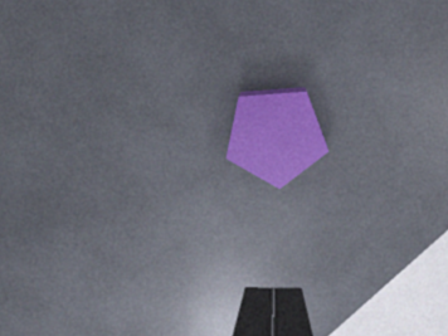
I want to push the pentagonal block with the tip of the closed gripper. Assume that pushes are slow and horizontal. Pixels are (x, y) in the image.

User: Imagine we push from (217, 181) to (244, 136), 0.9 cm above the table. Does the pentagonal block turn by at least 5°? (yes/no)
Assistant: yes
